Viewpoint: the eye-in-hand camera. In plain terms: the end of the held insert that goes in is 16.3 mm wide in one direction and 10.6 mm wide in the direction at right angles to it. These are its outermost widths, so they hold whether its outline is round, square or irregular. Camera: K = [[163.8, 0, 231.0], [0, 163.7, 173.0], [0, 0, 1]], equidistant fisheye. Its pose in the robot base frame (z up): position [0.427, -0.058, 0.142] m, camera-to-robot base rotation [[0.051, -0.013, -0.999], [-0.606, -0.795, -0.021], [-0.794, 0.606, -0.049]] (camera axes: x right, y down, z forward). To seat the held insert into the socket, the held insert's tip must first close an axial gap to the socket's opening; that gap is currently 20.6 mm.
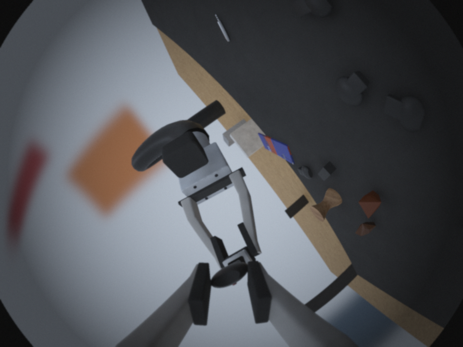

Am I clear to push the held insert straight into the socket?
Yes. It's lined up and straight, so guide it straight in.
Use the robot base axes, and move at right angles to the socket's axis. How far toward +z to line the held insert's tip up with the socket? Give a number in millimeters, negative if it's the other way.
0.2
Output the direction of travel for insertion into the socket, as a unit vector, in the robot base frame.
[-0.92, -0.40, 0.02]
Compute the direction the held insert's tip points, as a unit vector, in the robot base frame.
[-0.92, -0.40, 0.03]
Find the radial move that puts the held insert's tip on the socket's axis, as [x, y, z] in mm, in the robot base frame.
[0.1, -0.2, 0.2]
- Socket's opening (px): (237, 264)
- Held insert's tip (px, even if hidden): (234, 268)
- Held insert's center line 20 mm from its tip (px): (230, 274)
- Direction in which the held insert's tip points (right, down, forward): [0.17, 0.34, 0.92]
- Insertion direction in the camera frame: [0.18, 0.34, 0.92]
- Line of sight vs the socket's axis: 14°
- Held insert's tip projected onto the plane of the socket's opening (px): (237, 264)
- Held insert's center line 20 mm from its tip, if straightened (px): (230, 274)
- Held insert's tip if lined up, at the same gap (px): (234, 269)
